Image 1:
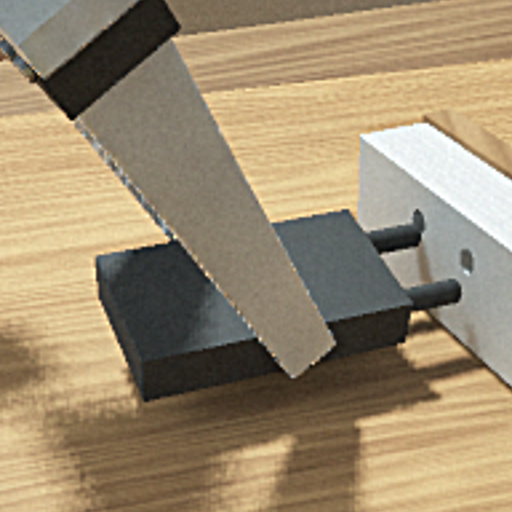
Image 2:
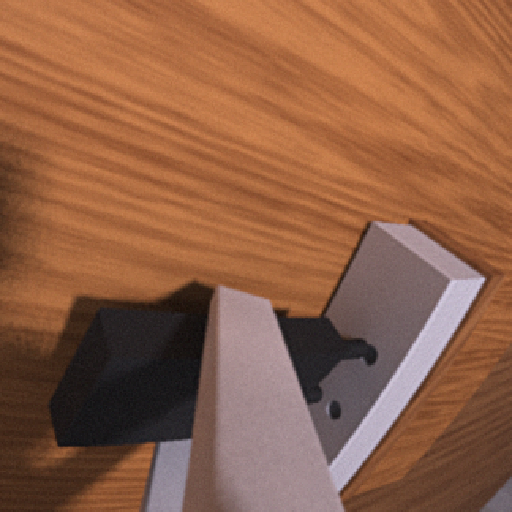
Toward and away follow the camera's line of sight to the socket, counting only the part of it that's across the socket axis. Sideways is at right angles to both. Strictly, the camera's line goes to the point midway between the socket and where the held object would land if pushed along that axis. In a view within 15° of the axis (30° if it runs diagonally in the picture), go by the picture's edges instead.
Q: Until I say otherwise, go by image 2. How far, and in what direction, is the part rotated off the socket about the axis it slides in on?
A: 11 degrees clockwise
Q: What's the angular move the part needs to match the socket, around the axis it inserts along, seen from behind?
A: 11 degrees counterclockwise
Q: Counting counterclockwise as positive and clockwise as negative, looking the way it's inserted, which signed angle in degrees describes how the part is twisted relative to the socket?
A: -11°
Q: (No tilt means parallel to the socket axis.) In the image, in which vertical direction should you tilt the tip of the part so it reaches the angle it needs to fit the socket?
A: Up
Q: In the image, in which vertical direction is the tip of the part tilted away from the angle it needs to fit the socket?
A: Down
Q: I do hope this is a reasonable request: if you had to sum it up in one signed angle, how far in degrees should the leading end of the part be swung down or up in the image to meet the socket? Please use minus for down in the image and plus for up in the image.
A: +2°
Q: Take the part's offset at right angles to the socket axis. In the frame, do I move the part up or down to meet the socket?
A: down
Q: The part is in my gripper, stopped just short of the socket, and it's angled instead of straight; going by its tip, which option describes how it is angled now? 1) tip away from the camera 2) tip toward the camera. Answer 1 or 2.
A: 1
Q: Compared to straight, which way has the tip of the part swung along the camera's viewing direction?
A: Away from the camera
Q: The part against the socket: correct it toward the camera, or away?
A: toward the camera
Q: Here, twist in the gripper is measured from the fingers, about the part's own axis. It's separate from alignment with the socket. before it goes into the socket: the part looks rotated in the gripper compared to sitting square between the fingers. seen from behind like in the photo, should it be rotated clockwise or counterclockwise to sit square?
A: counterclockwise
